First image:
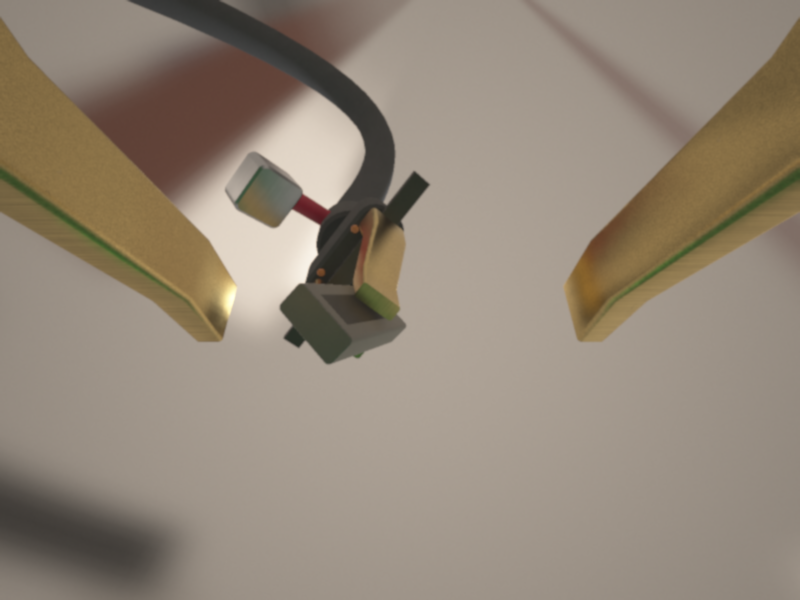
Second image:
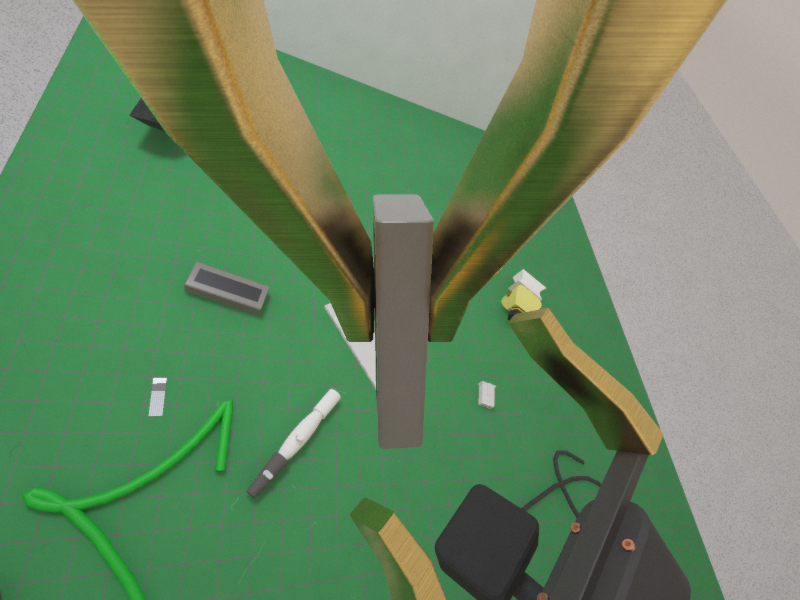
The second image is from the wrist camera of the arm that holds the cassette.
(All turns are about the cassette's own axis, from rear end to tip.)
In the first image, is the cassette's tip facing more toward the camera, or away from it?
toward

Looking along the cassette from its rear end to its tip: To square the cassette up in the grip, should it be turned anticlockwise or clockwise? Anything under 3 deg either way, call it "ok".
clockwise

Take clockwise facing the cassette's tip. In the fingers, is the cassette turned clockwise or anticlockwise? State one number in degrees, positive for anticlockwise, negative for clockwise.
-5
